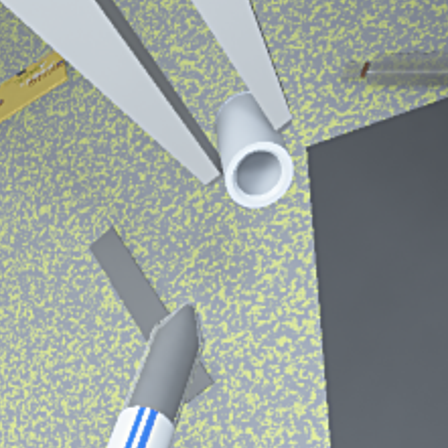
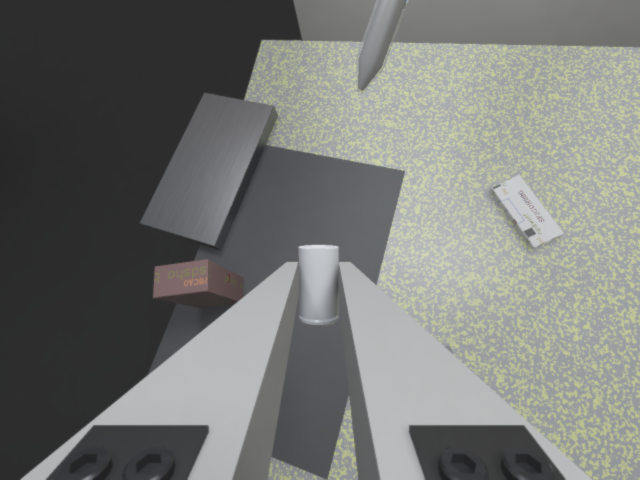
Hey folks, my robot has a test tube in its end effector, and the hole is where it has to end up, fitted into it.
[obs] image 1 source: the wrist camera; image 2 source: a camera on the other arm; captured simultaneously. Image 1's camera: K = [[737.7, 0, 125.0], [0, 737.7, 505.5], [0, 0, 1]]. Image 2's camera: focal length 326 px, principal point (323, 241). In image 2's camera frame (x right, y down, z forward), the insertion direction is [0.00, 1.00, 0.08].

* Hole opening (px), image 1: (259, 175)
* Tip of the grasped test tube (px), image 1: (190, 306)
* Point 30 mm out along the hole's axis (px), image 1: (274, 232)
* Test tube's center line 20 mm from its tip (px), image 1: (166, 372)
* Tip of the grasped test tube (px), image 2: (360, 91)
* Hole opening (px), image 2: (318, 247)
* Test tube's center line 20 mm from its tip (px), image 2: (378, 40)
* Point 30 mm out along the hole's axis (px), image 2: (318, 182)
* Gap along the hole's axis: 65 mm
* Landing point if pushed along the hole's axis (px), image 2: (358, 251)
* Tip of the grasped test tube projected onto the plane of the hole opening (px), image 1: (173, 167)
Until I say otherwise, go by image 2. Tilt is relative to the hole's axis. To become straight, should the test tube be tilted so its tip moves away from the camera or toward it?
It should be tilted so its tip moves toward the camera.
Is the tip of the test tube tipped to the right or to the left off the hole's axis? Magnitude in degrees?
19.9 deg left
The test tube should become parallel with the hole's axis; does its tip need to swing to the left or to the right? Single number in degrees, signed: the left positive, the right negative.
-19.9
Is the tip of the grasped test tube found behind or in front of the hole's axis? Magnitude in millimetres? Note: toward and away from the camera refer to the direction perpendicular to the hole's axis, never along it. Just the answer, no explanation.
17 mm in front
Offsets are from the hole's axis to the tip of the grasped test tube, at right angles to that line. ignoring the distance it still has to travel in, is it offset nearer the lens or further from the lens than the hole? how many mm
nearer the lens, 17 mm
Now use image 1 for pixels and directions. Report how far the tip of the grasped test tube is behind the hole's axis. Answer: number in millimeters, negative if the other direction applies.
-9
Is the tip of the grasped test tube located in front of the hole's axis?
Yes
